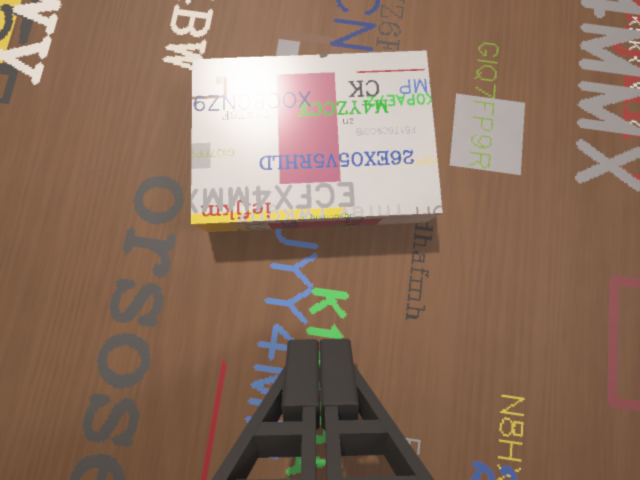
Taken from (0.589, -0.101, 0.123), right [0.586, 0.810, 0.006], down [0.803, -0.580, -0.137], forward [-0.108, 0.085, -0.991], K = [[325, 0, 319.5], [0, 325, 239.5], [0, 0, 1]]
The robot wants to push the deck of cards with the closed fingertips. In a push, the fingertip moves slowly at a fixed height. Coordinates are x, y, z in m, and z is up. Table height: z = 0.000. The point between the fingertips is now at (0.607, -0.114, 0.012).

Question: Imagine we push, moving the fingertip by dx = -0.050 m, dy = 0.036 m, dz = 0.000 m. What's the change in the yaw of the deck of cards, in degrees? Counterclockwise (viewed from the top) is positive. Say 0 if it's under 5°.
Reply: 0
